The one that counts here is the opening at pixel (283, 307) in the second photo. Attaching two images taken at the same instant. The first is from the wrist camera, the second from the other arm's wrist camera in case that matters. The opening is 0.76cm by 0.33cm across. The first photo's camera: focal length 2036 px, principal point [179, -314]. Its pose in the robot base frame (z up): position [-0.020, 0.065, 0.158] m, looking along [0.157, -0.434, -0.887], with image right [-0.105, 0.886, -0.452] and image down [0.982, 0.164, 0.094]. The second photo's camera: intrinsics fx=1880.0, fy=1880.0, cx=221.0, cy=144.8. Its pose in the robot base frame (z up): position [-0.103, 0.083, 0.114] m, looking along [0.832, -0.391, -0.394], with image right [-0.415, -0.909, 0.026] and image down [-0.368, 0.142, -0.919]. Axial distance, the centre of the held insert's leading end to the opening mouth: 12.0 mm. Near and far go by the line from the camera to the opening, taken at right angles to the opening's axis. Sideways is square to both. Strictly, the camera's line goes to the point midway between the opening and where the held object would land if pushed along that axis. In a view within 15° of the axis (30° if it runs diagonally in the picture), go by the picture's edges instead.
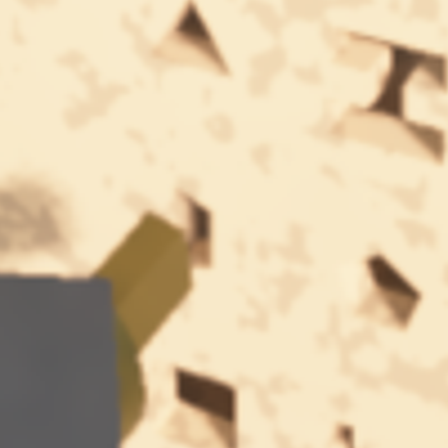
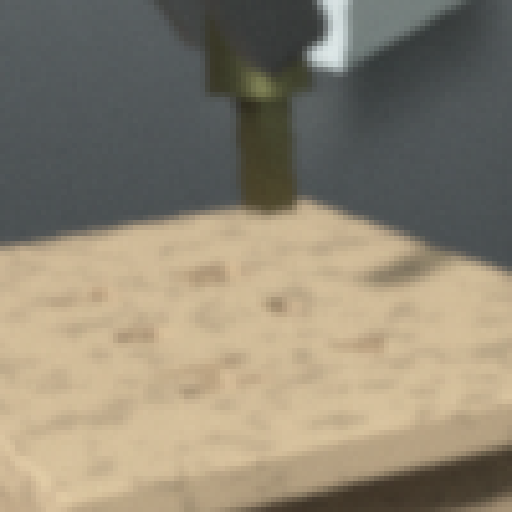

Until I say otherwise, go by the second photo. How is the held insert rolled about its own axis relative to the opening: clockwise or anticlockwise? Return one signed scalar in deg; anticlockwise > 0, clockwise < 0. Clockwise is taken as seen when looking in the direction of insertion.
7
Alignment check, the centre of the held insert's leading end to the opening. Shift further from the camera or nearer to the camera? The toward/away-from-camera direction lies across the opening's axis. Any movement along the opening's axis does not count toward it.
further
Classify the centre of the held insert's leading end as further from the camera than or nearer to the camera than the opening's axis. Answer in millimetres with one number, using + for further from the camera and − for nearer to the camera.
-9.2
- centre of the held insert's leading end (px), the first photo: [173, 253]
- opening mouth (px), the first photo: [192, 233]
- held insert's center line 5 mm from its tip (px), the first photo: [135, 298]
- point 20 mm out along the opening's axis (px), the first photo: [55, 398]
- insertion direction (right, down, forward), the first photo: [0.46, -0.33, 0.82]
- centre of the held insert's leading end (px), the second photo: [266, 210]
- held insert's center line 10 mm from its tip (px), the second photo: [259, 104]
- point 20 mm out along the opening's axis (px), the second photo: [269, 109]
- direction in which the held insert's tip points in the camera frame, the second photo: [0.06, 0.99, 0.11]
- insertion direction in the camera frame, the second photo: [0.08, 0.98, 0.18]
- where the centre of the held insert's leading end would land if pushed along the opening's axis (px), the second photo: [275, 333]
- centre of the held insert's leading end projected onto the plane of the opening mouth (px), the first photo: [250, 161]
